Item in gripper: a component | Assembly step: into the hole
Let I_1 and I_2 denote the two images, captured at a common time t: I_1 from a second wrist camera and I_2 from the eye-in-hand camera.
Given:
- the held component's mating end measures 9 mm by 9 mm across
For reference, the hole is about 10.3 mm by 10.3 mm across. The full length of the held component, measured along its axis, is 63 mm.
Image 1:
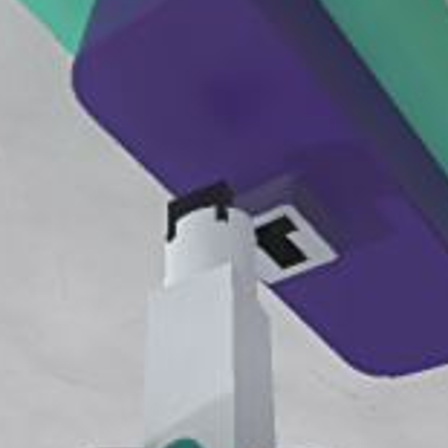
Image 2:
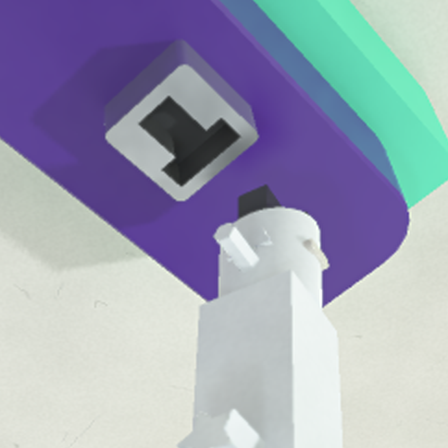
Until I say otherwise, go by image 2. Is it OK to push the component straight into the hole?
Not yet. Swing the component's rear end 9° to the right and 5° nearer to the camera, pivoting on its leading end. Turn it 11° anticlockwise, as seen from its rear end. Move the component 8.7 mm to the left and 11.2 mm nearer to the camera. Then guide it straight in.
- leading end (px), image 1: (210, 210)
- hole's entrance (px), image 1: (277, 246)
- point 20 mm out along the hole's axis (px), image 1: (262, 350)
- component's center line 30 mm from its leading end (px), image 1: (210, 370)
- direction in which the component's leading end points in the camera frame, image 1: [0.01, -0.80, 0.59]
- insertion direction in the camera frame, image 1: [0.15, -0.85, 0.50]
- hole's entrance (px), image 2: (182, 136)
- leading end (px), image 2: (269, 212)
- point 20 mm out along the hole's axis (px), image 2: (198, 233)
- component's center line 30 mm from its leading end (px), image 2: (269, 392)
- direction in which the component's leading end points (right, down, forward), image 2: [0.01, -0.80, 0.59]
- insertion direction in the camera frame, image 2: [-0.14, -0.73, 0.67]
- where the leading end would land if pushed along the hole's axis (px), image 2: (265, 197)
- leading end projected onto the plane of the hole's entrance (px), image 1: (214, 193)
